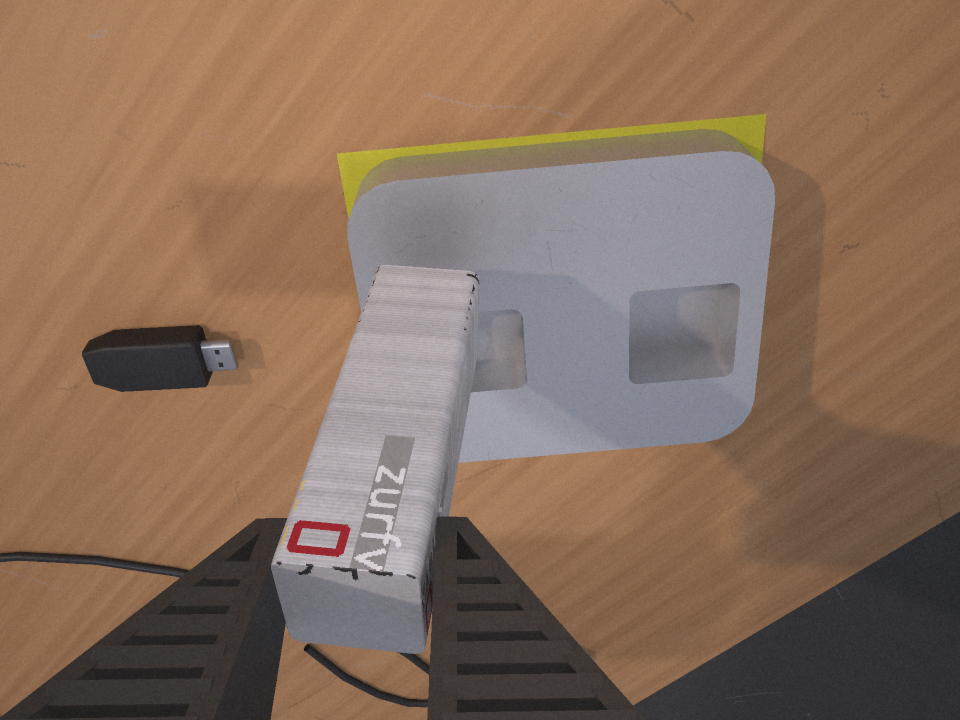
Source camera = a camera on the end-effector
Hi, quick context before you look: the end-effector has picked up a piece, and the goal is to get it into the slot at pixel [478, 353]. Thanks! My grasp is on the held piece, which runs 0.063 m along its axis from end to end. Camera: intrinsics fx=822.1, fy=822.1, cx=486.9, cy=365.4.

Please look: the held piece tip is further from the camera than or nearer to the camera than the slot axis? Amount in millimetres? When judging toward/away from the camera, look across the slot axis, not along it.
nearer, 18.9 mm
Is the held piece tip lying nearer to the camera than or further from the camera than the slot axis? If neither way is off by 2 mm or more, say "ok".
nearer
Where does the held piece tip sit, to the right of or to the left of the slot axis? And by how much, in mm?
left, 9.9 mm
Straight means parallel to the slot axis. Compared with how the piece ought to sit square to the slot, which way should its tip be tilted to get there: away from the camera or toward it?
Away from the camera
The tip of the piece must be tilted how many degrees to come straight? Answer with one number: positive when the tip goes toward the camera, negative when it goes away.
-10°
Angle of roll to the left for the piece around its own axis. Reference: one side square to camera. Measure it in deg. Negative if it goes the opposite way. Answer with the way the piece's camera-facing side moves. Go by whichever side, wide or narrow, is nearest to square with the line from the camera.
14
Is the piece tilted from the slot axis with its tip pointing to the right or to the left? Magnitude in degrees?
right, 7 degrees
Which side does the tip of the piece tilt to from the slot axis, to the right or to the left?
right
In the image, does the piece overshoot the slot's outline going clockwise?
Yes.
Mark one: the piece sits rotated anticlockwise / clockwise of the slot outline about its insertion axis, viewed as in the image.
clockwise
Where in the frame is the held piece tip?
[429, 309]
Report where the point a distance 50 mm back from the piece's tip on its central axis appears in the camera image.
[372, 527]
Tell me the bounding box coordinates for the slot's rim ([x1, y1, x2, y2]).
[427, 308, 527, 395]
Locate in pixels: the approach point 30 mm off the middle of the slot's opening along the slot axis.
[481, 436]
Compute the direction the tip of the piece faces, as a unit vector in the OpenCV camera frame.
[0.11, -0.66, 0.74]
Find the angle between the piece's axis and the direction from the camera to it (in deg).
39 degrees
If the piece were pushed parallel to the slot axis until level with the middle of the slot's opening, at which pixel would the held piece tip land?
[432, 271]
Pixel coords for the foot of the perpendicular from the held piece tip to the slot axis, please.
[480, 394]
